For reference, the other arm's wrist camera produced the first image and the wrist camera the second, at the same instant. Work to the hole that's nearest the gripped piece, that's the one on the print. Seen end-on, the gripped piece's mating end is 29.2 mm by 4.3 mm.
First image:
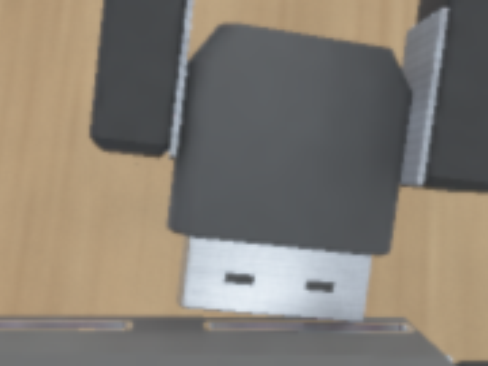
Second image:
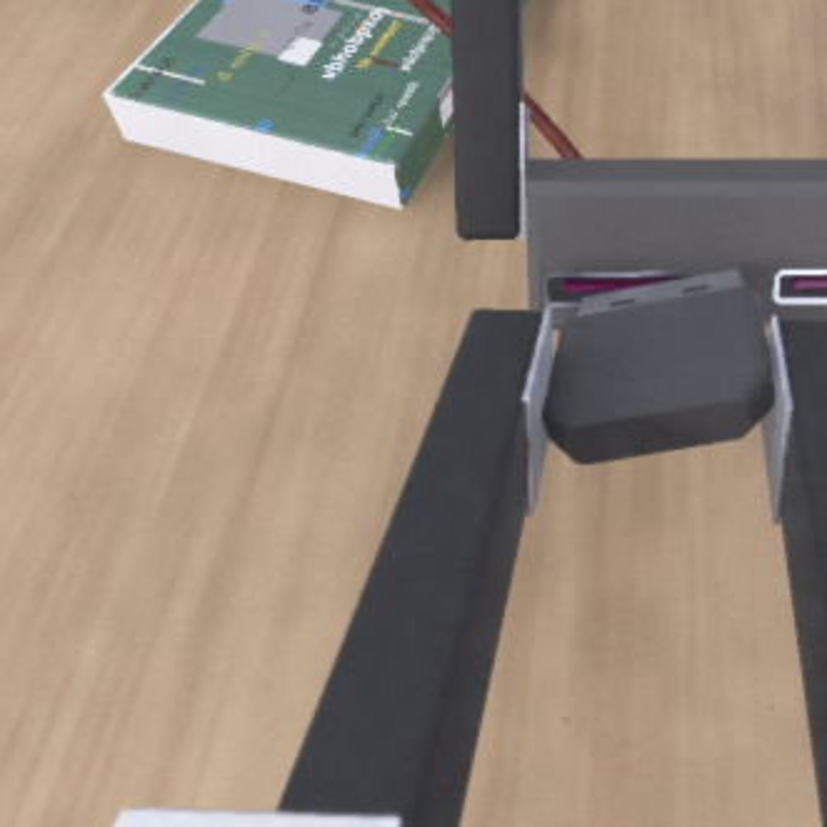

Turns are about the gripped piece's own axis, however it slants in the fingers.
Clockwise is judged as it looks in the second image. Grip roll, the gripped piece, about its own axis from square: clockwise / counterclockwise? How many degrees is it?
14° counterclockwise
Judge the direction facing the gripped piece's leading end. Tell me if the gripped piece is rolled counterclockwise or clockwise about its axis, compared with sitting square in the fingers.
clockwise
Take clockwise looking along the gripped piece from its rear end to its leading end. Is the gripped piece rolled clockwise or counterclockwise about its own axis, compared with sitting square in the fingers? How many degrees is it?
14° counterclockwise
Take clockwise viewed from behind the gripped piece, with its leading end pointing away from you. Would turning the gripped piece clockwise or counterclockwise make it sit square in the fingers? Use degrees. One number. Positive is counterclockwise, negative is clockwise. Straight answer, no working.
-14
